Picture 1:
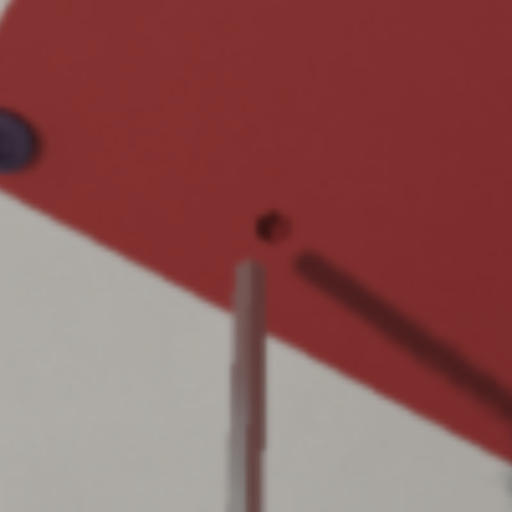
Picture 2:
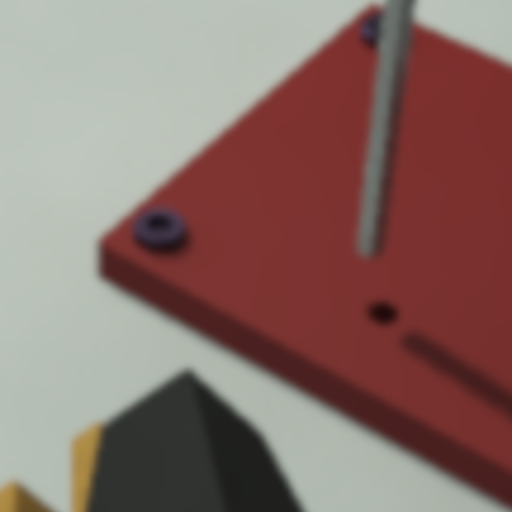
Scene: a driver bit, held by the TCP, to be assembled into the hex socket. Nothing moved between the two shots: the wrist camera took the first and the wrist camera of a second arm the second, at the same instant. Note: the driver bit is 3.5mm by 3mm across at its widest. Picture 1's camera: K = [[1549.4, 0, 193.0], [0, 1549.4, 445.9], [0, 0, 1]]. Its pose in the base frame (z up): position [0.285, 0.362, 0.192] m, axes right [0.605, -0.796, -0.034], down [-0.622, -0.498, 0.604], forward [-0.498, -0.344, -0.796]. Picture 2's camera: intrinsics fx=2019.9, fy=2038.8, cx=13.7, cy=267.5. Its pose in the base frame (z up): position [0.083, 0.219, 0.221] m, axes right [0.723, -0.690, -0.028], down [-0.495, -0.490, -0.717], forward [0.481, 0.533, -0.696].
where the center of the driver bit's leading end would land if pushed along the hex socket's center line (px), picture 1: [251, 224]
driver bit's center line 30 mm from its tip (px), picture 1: [246, 464]
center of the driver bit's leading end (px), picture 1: [250, 273]

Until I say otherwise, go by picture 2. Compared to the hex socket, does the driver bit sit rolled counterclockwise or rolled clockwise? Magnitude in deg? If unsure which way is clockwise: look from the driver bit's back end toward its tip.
Can't tell exactly from this view: somewhere between 18.0° clockwise and 23.0° counterclockwise. A closer look or another angle would help.

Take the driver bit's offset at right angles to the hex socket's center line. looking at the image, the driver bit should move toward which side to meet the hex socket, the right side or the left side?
the right side

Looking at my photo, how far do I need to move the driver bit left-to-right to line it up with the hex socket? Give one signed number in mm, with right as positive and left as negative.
+2.3 mm
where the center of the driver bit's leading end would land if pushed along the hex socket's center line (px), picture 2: [362, 309]
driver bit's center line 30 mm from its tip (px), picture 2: [395, 39]
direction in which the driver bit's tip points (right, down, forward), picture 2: [0.04, 0.71, 0.70]
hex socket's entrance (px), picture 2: [382, 313]
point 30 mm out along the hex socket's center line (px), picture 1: [276, 397]
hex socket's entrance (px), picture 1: [273, 227]

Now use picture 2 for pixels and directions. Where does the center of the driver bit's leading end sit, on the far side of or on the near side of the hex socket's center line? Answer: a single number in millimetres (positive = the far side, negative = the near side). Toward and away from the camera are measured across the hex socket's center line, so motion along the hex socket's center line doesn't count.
+0.2
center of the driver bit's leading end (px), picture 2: [370, 249]

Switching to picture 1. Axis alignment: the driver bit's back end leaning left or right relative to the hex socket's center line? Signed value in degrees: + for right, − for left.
-0.4
